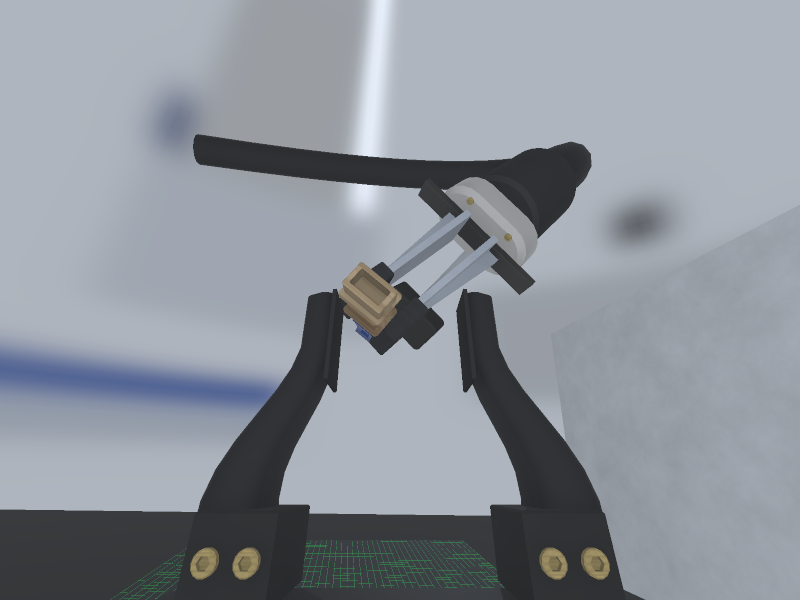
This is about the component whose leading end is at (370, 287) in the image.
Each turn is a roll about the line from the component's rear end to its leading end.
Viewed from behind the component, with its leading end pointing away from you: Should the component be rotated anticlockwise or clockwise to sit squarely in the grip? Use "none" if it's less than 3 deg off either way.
Anticlockwise

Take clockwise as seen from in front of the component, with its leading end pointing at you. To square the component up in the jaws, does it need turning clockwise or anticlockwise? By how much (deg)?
7.3 deg clockwise

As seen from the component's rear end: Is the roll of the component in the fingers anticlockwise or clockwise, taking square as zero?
Clockwise

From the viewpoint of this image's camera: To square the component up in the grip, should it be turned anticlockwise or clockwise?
Clockwise
